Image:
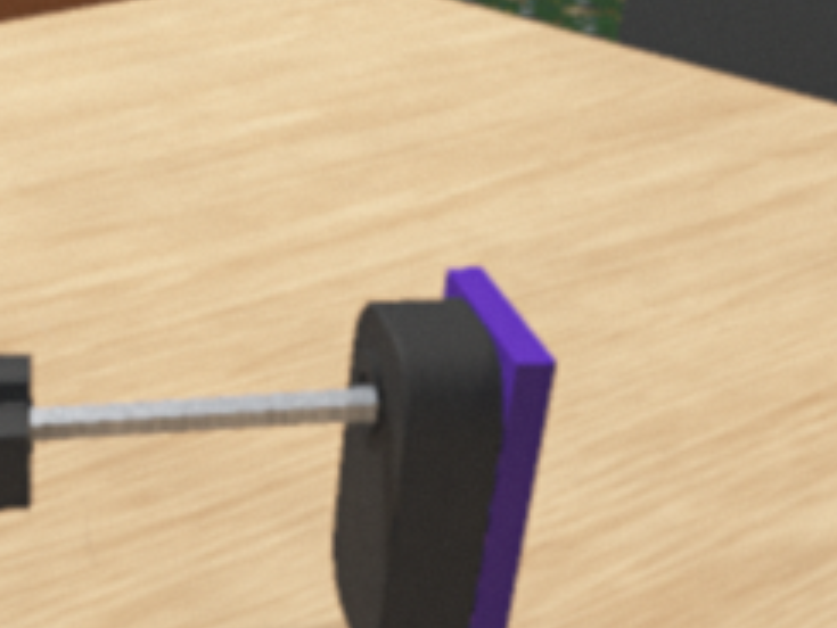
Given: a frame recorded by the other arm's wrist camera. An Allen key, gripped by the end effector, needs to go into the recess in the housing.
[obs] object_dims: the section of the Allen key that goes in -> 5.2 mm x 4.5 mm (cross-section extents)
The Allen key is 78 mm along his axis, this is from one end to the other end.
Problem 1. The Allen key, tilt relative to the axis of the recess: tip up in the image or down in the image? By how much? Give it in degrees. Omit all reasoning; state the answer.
up, 1.3 degrees

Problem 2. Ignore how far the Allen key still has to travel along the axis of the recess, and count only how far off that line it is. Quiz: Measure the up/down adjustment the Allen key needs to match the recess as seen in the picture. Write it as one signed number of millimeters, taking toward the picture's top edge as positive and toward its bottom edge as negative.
+1 mm

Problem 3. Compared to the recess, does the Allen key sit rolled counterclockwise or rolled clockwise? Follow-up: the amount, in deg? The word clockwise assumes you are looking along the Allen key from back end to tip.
Hard to tell from this view: probably between 13.0 degrees clockwise and 28.0 degrees counterclockwise. A closer look or another angle would help.

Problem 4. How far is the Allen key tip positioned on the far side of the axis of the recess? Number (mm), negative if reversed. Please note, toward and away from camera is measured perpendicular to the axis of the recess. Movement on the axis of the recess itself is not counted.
-7

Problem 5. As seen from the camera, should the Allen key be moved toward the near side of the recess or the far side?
far

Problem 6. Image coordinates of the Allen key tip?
(375, 404)

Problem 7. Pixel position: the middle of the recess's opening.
(363, 393)

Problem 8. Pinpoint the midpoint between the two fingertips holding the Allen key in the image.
(31, 430)

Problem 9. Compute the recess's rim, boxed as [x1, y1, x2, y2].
[358, 375, 368, 412]

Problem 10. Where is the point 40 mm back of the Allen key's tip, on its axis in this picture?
(74, 422)

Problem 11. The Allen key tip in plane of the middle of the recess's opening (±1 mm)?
yes

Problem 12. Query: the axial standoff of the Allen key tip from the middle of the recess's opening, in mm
0 mm

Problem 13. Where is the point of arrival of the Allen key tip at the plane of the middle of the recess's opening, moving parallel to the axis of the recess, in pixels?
(378, 404)
